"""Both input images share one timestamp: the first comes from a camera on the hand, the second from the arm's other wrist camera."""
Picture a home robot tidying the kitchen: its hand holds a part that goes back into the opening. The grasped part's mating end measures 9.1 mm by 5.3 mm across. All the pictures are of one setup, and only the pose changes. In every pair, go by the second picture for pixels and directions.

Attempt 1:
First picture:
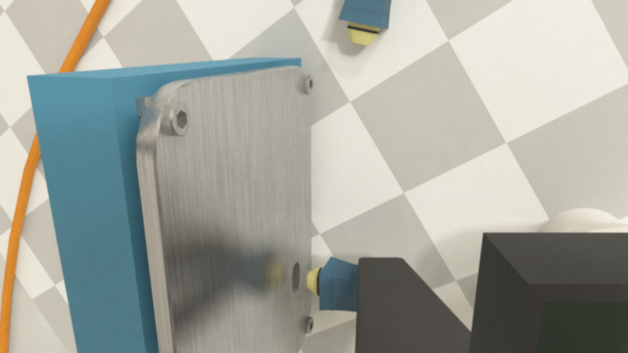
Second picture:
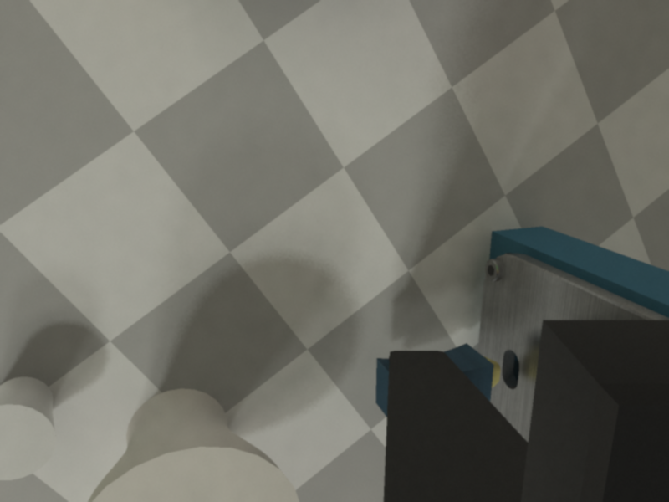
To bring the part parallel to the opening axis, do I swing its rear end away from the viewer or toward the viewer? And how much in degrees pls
0.0°
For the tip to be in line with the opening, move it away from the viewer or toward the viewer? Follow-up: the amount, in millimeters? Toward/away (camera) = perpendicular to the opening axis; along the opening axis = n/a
0 mm
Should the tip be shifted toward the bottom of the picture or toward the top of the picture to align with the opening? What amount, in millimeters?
0 mm
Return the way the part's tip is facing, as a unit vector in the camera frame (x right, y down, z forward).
[0.95, -0.09, 0.31]

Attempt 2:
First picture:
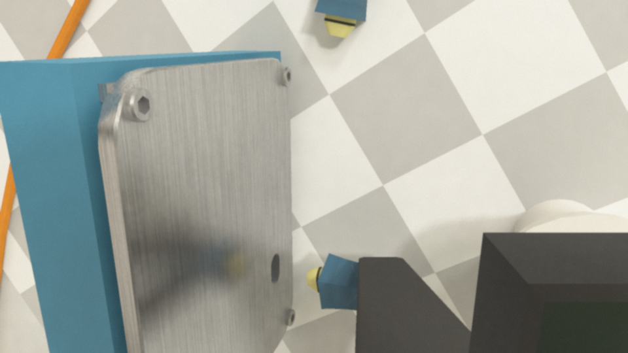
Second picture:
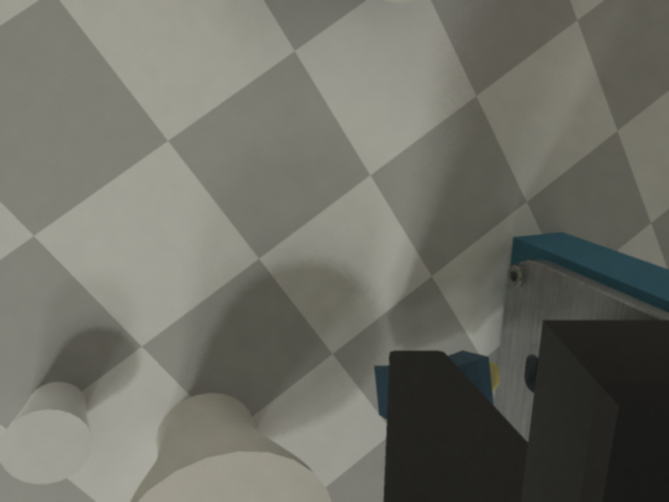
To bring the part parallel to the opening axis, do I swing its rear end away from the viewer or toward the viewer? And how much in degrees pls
0.0°
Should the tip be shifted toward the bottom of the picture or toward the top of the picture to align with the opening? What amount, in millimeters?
Down, 2 mm
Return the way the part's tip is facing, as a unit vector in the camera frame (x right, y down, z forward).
[0.95, -0.09, 0.31]

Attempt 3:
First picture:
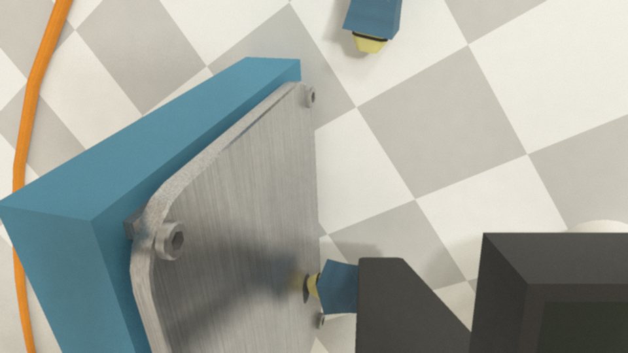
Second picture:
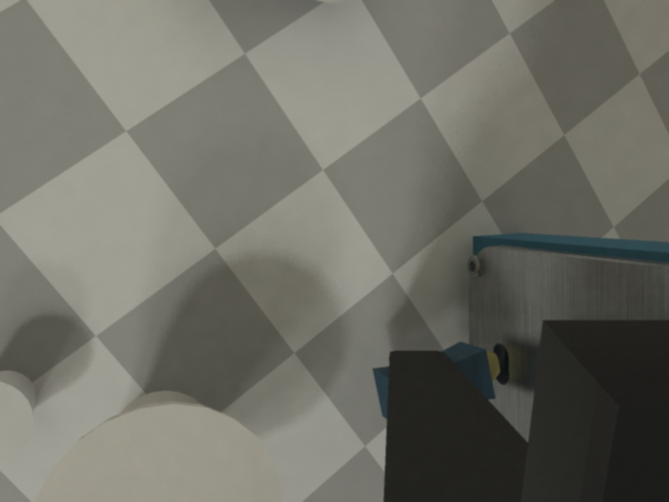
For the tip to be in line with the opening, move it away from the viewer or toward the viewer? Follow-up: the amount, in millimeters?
Toward, 1 mm
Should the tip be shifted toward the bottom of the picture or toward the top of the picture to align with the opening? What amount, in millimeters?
0 mm
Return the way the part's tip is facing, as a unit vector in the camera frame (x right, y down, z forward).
[0.93, -0.22, 0.30]

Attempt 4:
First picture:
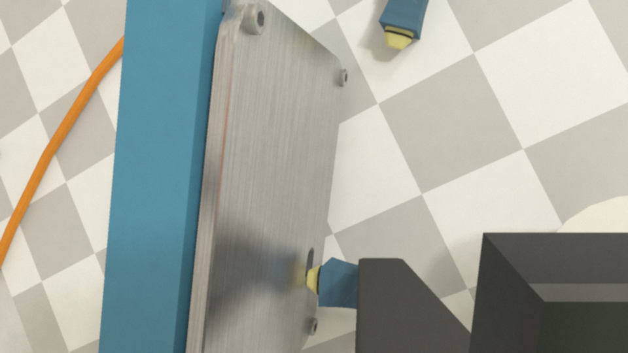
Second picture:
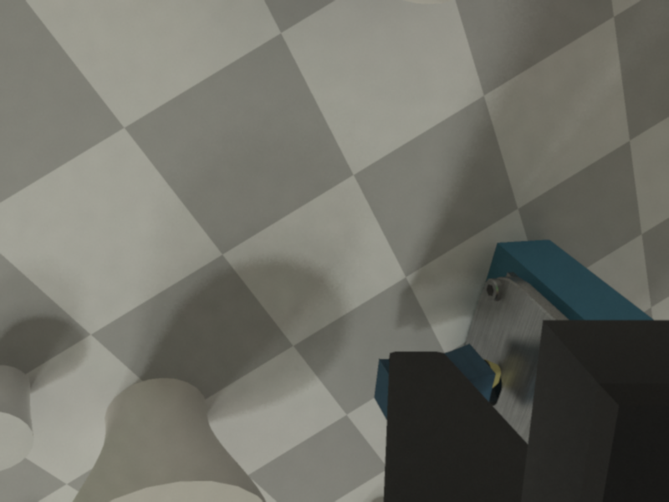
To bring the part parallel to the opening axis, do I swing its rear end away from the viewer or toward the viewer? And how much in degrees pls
Toward, 1.7°
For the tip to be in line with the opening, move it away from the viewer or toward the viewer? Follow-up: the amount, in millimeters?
Away, 3 mm
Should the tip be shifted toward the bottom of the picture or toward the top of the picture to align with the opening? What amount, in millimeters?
Down, 3 mm
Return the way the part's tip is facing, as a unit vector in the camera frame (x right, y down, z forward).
[0.95, -0.09, 0.31]

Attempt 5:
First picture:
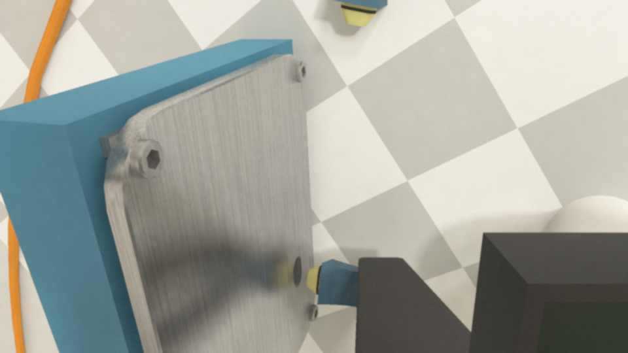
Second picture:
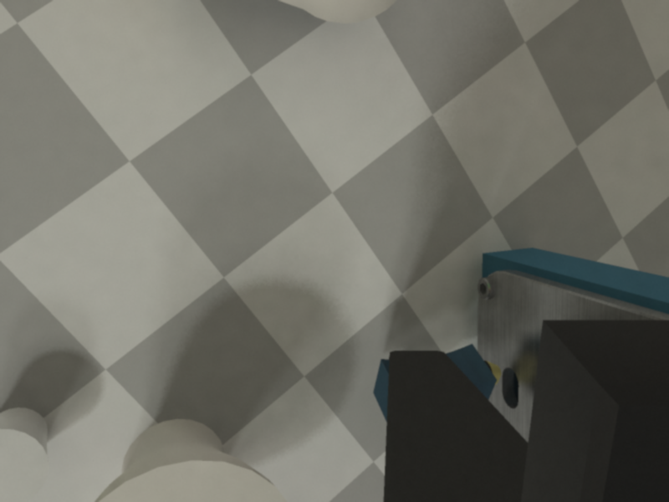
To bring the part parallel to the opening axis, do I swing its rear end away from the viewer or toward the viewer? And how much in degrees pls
0.0°
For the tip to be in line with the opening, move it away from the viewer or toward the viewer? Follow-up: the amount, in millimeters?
0 mm
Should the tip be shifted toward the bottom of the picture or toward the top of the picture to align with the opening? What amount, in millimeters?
Down, 4 mm
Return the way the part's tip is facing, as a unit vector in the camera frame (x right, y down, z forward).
[0.95, -0.09, 0.31]
